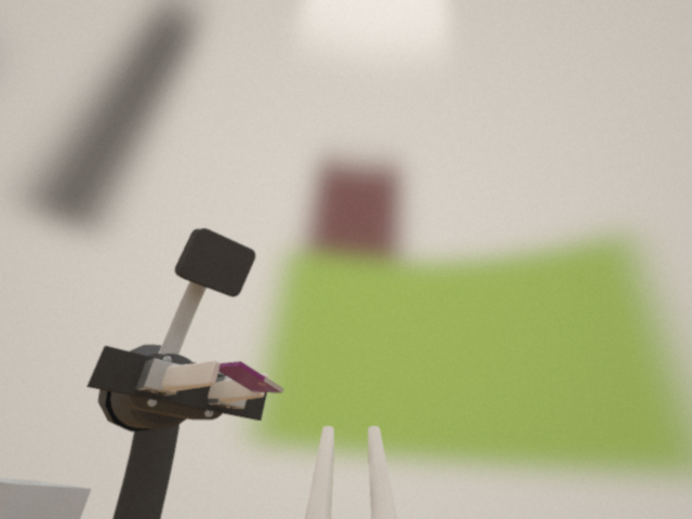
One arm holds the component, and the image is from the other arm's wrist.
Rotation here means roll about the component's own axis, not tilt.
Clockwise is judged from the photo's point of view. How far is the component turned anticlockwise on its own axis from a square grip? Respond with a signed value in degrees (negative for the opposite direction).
-16
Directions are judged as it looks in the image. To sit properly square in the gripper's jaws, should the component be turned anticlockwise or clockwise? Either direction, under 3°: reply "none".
anticlockwise
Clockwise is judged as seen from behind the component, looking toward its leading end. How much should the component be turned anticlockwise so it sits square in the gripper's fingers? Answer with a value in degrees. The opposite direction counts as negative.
-16
